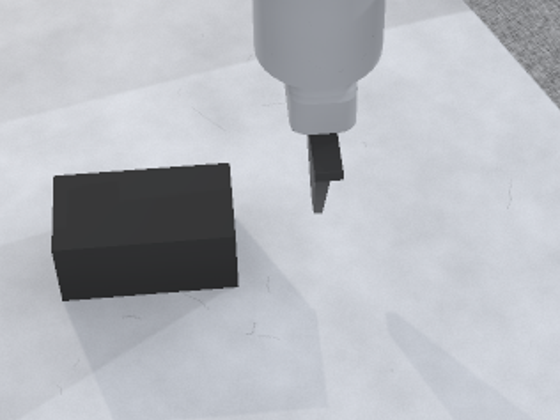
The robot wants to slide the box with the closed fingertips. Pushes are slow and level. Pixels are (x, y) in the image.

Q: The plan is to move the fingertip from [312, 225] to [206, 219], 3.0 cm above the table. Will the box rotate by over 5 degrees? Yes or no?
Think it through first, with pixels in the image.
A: In the image, it goes mostly left.
The center of mass is at [146, 231]. Projected to the push's height, it's at [144, 216].
The push's line passes through the center of mass.
Pushing left, through the center of mass, slides it with almost no turn.
Answer: No
